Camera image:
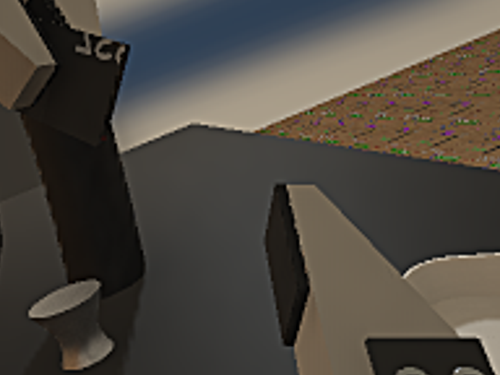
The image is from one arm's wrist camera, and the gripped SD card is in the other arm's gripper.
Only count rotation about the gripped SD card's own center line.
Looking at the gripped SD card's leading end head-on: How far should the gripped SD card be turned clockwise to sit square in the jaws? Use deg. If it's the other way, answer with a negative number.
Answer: -16
